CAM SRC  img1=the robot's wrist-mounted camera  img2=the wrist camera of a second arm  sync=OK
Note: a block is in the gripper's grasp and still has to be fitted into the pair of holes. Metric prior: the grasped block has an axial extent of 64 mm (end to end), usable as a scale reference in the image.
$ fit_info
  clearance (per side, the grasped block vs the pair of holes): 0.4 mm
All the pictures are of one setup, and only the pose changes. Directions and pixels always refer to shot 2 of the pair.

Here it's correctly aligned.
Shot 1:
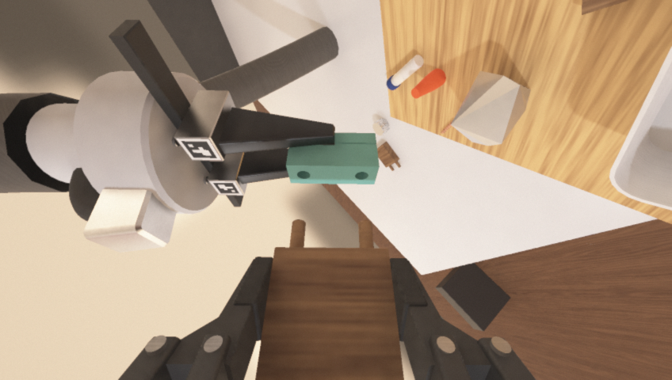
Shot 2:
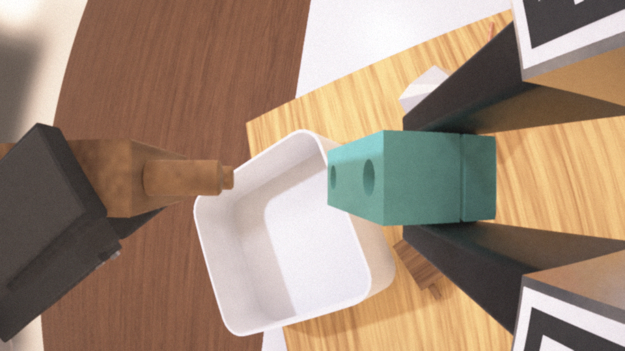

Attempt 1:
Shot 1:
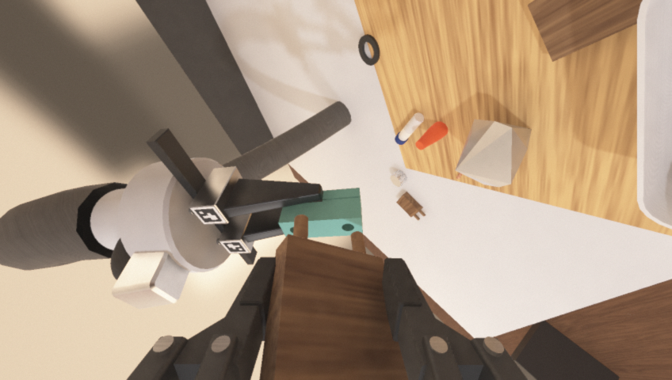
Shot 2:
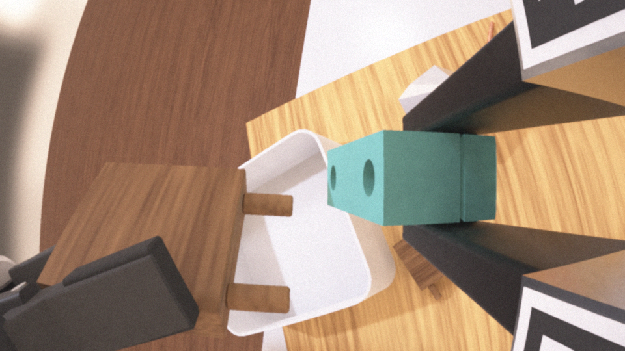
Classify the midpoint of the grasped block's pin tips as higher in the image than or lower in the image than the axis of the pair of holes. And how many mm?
lower, 17.5 mm
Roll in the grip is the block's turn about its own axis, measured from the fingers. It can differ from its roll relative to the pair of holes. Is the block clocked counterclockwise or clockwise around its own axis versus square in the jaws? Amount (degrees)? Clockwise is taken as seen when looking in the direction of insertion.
clockwise, 30 degrees
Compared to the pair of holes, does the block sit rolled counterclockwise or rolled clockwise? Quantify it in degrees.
clockwise, 39 degrees
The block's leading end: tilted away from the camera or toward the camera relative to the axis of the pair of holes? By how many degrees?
toward, 5 degrees
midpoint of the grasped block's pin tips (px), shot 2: (291, 248)
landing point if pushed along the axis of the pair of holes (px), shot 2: (338, 246)
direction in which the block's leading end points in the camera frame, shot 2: [1.00, 0.05, 0.05]

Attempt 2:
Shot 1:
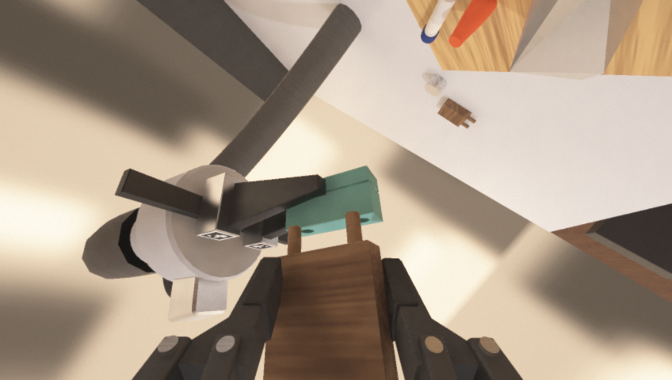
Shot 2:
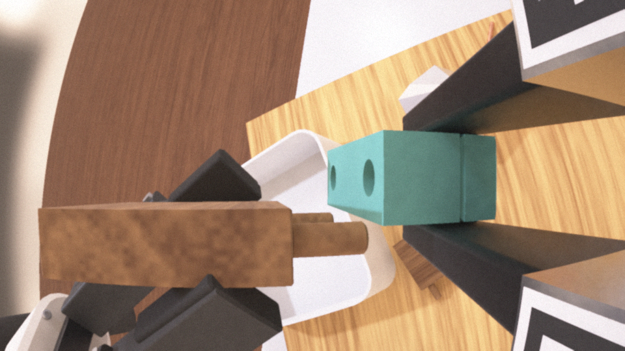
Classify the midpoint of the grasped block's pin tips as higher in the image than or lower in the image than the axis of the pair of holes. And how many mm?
lower, 12.5 mm
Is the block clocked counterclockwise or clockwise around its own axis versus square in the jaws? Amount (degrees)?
counterclockwise, 30 degrees
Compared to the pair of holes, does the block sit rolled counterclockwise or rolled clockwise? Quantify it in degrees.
counterclockwise, 2 degrees
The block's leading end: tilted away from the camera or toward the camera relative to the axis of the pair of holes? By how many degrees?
toward, 1 degree
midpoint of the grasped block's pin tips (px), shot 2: (345, 229)
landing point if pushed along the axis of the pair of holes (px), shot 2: (347, 229)
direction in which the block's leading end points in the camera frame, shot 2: [0.99, -0.01, 0.13]
